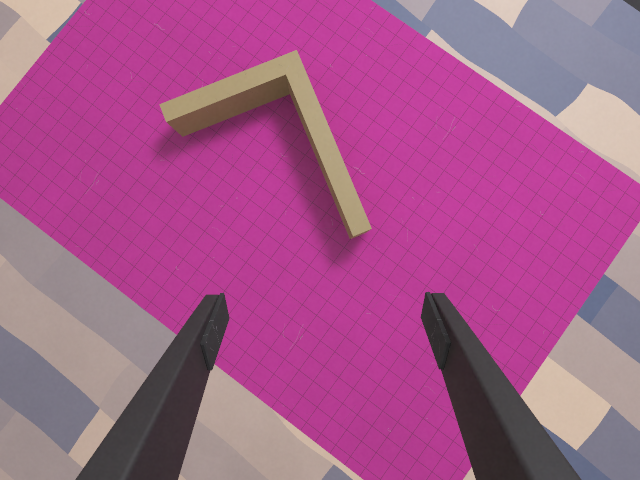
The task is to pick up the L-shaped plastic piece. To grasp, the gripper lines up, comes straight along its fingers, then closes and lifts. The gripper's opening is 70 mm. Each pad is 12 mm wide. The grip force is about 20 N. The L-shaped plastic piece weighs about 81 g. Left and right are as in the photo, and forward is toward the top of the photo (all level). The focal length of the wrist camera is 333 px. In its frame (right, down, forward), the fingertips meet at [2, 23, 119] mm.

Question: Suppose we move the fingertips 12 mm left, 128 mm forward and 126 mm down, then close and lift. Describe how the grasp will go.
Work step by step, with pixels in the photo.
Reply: Open fingertips: [263, 115] and [354, 114]
Their height above the table: 10 mm
Way in: clear.
The fingers overlap it by 26 mm from their tips.
Width at the pads: 24 mm
Once gripped, the pads press on it head-on.
Weight: about 81 g
Center of mass: [285, 128]
The pads can hold that.
Answer: It's held firmly, and lifts cleanly.

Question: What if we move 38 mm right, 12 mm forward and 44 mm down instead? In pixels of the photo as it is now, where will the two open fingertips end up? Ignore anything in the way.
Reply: [330, 269] and [473, 268]

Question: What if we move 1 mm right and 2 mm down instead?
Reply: [230, 304] and [422, 303]
